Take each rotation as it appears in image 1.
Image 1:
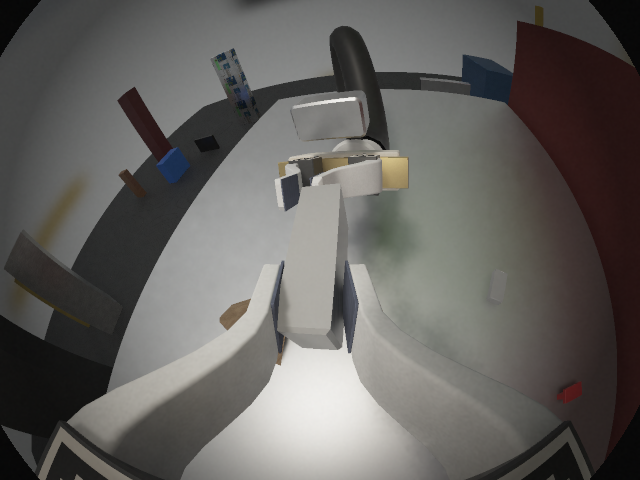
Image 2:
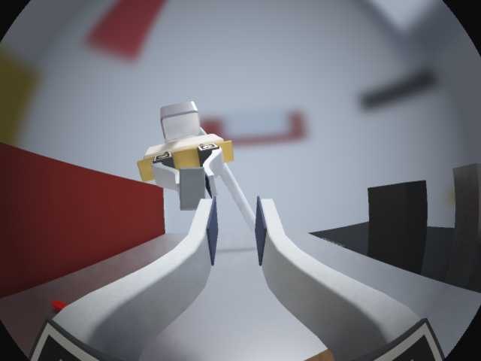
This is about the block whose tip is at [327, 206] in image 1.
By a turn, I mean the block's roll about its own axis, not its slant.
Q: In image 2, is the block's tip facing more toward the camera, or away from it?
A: Toward

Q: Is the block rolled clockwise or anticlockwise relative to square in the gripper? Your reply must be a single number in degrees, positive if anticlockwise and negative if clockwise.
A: 13

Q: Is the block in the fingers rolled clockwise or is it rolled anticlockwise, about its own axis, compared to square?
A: Anticlockwise
